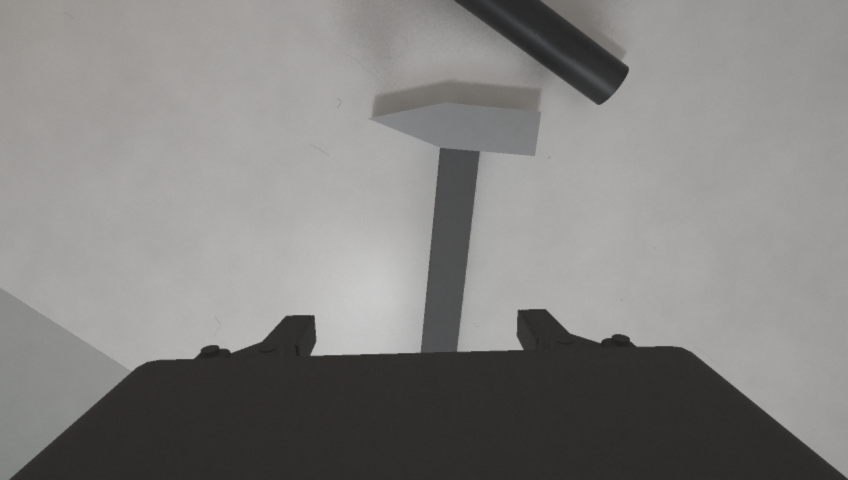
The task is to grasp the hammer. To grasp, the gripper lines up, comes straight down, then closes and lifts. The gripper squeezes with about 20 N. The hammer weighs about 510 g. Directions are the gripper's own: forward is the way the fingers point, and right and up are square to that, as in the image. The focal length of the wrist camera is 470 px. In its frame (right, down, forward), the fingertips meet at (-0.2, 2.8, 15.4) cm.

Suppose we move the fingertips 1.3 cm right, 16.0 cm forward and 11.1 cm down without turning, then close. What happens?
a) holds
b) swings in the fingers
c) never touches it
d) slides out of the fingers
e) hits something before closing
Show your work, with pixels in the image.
Open fingertips: (389, 376) and (481, 374)
Their height above the table: 1.5 cm
Way in: clear.
The fingers overlap it by 0.5 cm from their tips.
Width at the pads: 2.4 cm
Once gripped, the pads press on it about 5° from head-on.
Weight: about 510 g
Center of mass: (464, 150), 16.0 cm horizontally from the middle of where it's gripped
That's more twist than the pads can resist.
Answer: b

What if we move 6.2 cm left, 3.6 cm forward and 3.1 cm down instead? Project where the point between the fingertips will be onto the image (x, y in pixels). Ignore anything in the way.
(268, 361)

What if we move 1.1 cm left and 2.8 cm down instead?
(385, 401)
